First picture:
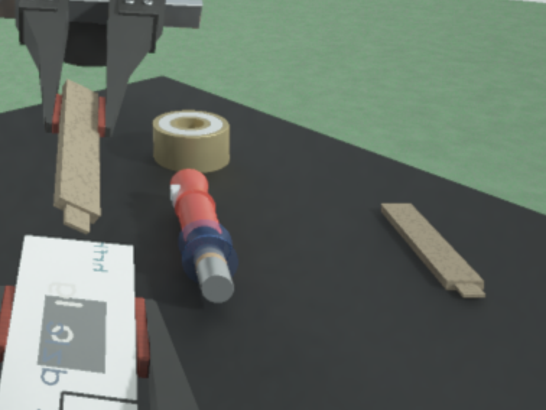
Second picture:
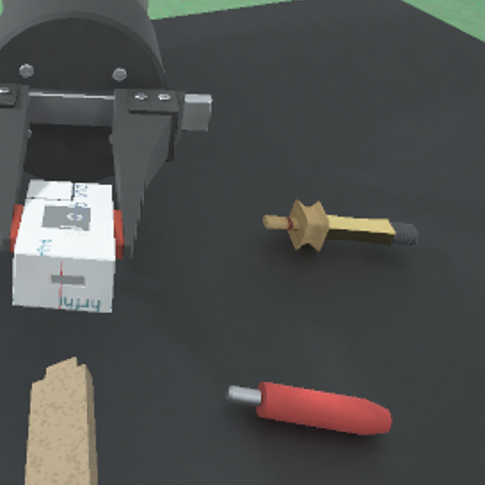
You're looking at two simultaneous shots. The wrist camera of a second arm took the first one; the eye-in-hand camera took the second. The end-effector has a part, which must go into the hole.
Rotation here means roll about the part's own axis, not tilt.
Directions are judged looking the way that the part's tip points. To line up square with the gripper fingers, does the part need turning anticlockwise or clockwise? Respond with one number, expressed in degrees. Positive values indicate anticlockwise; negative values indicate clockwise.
-27
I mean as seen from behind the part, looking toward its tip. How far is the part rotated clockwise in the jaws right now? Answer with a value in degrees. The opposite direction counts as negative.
-27
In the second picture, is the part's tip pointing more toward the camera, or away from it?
Away
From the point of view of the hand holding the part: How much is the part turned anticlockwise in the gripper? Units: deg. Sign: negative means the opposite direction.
27
